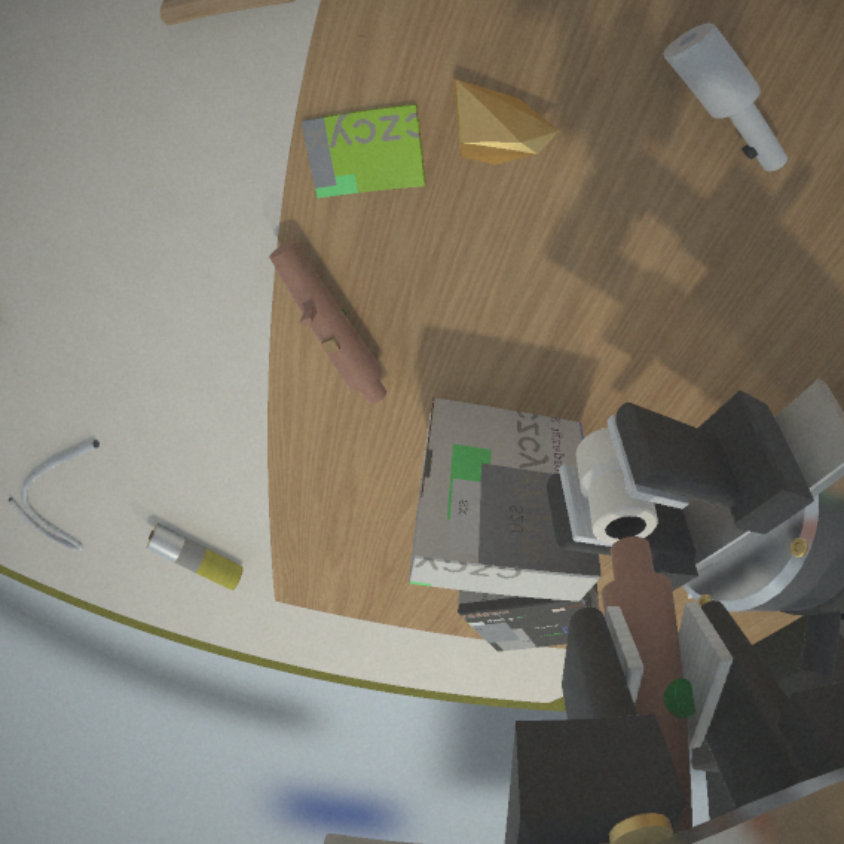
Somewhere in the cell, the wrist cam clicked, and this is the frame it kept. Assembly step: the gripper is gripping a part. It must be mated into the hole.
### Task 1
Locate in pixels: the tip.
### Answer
(629,546)

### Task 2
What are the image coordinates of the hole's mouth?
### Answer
(625,527)

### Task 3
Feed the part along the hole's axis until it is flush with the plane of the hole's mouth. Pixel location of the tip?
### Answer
(624,517)

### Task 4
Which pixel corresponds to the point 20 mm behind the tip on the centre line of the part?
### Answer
(643,638)

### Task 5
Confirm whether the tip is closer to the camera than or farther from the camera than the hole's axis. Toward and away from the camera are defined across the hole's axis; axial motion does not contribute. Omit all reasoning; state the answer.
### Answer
Closer

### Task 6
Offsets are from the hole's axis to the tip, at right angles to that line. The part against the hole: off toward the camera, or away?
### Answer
toward the camera

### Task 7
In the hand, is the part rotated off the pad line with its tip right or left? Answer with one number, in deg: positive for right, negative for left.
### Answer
0

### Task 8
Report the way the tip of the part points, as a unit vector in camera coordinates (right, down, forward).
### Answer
[0.02, -0.75, 0.66]
